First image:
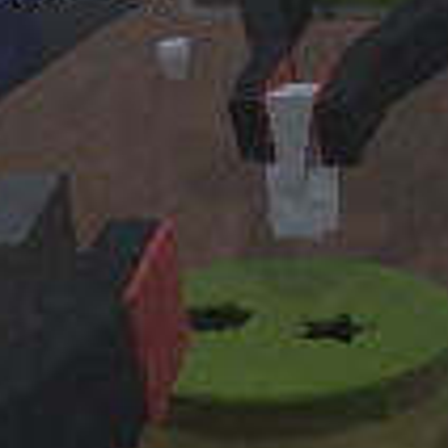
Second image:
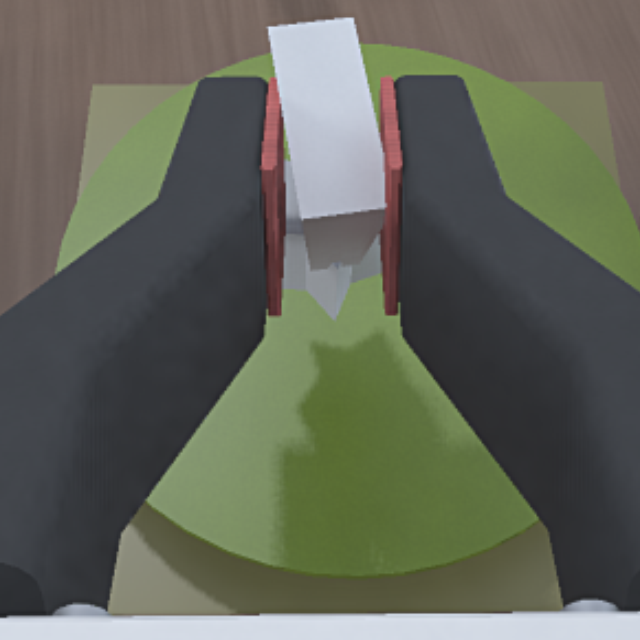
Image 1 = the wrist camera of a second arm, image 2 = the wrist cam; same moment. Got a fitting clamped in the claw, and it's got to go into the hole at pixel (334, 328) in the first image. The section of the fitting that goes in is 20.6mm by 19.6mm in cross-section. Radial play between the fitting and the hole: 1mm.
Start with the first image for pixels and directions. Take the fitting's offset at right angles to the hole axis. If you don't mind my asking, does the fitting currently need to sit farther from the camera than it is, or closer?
closer
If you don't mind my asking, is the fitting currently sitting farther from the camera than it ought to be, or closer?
farther
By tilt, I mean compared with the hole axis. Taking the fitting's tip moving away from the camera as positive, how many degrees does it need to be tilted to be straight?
3°
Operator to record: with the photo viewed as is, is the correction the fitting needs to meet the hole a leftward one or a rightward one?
Rightward
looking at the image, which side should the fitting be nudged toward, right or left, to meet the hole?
right
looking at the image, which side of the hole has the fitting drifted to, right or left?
left
